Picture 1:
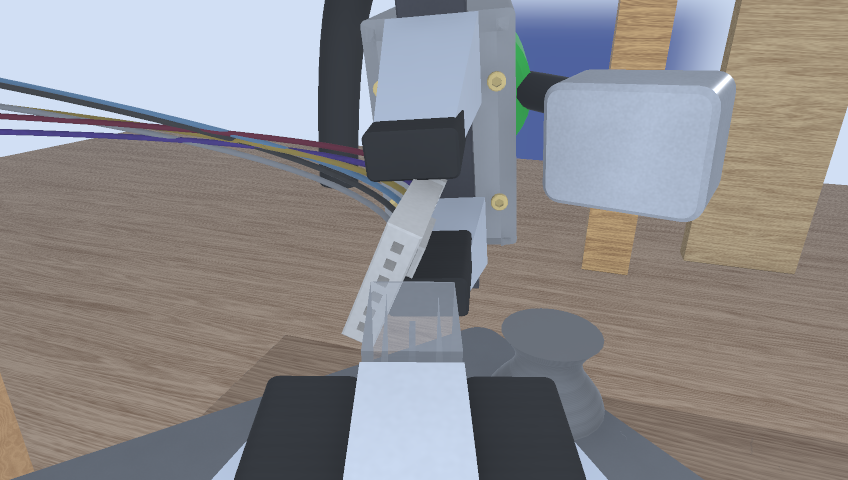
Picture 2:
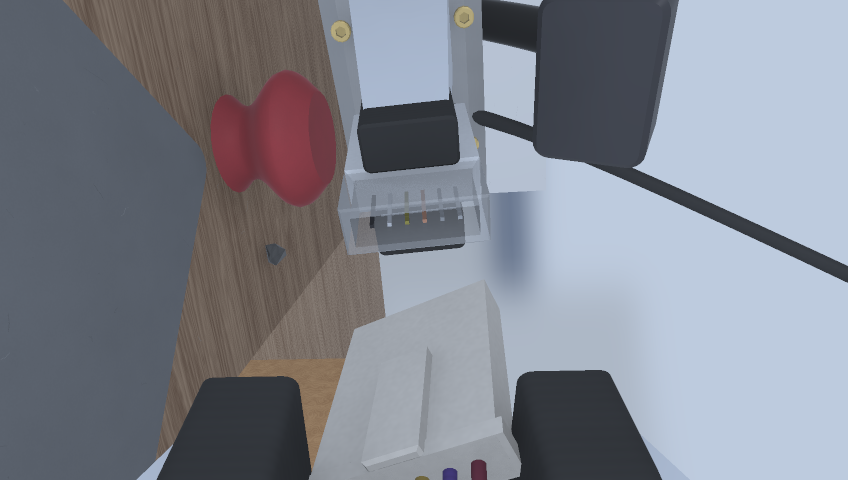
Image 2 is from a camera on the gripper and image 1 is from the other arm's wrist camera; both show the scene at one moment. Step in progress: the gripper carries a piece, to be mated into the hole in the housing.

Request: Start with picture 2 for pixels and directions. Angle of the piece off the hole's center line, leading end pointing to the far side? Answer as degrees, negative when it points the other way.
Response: 9
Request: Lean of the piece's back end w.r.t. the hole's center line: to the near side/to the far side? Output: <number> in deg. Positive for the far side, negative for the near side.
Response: -9
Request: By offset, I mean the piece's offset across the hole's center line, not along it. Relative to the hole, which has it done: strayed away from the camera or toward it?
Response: away
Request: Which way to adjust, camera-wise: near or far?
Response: Near.
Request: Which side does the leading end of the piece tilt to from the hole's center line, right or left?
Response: Right
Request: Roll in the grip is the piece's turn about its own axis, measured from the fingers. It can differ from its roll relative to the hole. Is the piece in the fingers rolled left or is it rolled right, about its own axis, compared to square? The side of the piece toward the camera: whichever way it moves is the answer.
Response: Left
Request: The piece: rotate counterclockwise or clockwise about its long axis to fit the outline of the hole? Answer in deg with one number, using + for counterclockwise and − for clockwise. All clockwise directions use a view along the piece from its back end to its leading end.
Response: -21
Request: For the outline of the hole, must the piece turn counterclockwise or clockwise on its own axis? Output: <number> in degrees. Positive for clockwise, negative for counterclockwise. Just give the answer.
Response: 21
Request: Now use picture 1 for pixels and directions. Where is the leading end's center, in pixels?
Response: [379, 289]
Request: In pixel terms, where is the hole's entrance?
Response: [412, 365]
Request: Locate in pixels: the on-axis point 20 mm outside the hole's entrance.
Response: [412, 279]
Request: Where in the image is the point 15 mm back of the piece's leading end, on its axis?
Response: [398, 250]
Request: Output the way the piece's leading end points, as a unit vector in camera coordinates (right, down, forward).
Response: [-0.15, 0.39, -0.91]
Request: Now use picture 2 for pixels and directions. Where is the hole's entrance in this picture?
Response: [416, 226]
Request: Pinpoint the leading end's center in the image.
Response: [425, 318]
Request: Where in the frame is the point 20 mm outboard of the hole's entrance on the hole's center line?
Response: [420, 309]
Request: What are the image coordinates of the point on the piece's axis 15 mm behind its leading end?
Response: [418, 389]
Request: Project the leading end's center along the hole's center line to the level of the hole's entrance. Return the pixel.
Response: [421, 250]
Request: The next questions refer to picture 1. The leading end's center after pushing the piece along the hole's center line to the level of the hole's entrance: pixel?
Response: [371, 362]
